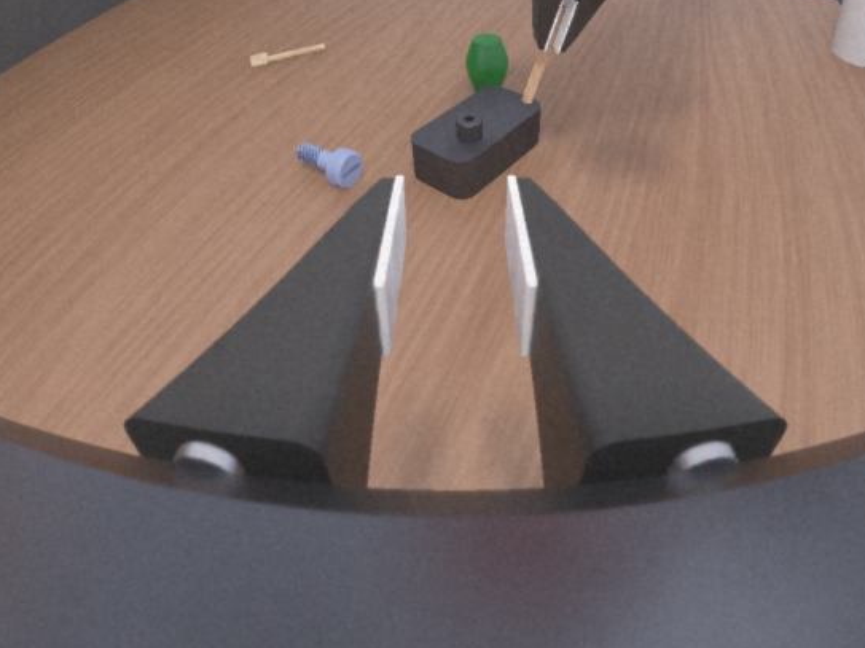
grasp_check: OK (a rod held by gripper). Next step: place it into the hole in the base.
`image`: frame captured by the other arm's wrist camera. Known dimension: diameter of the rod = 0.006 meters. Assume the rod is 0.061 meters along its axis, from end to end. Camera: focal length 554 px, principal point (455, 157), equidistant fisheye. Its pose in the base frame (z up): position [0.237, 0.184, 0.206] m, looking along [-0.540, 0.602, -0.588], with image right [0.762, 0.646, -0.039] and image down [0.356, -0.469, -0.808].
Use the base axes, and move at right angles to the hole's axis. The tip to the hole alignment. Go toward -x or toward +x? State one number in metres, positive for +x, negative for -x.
-0.0265
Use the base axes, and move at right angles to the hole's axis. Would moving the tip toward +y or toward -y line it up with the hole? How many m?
0.0188 m -y
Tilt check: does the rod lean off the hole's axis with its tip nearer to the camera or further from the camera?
further
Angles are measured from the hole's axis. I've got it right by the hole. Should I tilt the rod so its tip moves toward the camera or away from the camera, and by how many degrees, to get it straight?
Tip toward the camera, 7°
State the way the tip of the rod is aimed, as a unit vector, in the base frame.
[-0.27, -0.05, -0.96]
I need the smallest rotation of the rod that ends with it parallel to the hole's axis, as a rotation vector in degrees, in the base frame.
[3, -16, 0]
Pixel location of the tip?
(527, 100)
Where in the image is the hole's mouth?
(469, 118)
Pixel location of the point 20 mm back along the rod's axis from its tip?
(537, 71)
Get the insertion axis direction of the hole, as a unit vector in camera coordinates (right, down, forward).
[0.04, 0.81, 0.59]
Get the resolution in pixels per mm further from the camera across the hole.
0.9
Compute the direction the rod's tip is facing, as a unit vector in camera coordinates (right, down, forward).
[-0.20, 0.71, 0.68]
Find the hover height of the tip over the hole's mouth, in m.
0.0126
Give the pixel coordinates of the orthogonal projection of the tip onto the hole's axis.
(468, 99)
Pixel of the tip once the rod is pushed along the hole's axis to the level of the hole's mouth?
(526, 119)
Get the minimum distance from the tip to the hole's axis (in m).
0.0325
